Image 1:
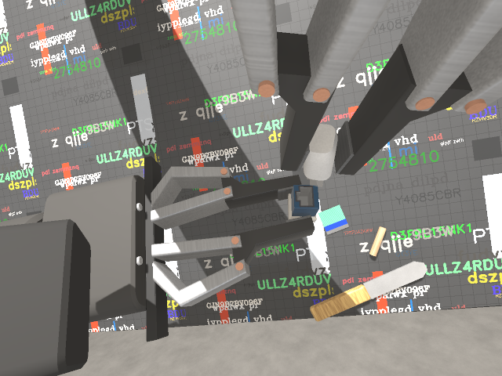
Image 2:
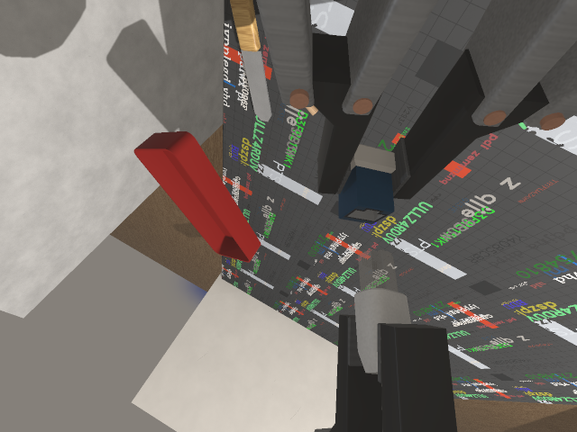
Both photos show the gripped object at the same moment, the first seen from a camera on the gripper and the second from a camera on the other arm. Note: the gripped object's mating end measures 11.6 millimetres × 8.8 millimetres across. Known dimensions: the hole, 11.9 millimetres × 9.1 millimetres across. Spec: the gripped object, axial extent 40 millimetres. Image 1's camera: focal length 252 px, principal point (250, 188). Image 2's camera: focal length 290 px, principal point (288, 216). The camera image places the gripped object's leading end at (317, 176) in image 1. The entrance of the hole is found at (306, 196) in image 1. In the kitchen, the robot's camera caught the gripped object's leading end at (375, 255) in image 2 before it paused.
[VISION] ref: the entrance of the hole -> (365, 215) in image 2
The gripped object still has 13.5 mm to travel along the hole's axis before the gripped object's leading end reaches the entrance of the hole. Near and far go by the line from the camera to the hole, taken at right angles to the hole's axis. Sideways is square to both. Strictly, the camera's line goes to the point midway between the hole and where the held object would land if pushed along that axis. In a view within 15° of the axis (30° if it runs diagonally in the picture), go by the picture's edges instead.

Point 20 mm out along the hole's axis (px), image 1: (312, 181)
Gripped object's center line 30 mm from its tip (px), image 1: (320, 149)
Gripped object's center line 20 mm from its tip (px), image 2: (381, 309)
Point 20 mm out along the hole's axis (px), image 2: (368, 268)
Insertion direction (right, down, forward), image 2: [0.05, -0.93, 0.37]
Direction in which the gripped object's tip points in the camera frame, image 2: [0.05, -0.86, 0.51]
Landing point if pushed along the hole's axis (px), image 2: (373, 222)
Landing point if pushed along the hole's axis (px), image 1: (313, 186)
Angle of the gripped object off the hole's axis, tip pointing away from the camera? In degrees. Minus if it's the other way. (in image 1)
6
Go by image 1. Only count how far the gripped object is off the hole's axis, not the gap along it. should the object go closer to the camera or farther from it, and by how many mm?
closer to the camera, 8 mm
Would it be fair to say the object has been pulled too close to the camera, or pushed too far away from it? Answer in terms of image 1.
pushed
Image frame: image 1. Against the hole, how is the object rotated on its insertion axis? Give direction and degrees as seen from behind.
Clockwise 13°
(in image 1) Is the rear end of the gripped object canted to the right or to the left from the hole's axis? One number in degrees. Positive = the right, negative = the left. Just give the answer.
-7
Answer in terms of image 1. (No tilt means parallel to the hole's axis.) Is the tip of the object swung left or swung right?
It's swung right.
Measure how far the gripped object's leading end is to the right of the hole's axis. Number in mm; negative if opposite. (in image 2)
3
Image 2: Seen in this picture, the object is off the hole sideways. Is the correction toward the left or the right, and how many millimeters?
Toward the left, 3 mm
